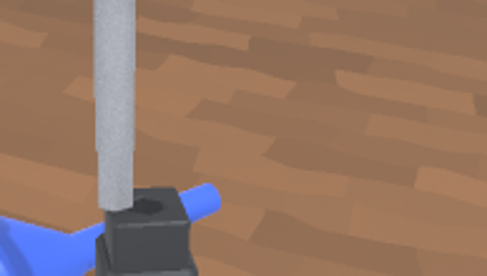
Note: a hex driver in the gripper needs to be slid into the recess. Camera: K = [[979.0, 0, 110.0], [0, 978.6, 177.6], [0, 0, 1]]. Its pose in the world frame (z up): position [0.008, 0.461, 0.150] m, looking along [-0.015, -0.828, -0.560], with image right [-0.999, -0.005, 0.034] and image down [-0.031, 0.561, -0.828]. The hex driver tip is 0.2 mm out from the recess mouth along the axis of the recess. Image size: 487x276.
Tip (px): (115, 205)
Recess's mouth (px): (145, 204)
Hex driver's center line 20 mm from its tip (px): (114, 89)
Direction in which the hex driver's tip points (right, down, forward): [0.00, 0.92, 0.40]
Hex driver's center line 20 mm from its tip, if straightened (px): (115, 90)
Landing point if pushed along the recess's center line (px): (115, 206)

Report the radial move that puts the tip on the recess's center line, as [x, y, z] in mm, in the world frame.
[-5.1, -0.6, 0.1]

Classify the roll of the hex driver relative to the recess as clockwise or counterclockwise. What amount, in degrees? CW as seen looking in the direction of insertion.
Hard to tell from this view: probably between 24° clockwise and 7° counterclockwise. A closer look or another angle would help.

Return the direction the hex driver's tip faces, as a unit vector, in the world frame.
[-0.04, 0.19, -0.98]

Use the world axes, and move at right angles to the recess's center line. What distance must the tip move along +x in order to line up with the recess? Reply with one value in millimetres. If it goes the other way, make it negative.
-5.1

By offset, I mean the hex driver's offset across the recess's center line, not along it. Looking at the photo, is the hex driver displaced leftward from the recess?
Yes

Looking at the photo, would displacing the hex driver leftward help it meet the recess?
No

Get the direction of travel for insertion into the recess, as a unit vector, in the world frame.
[-0.04, 0.16, -0.99]
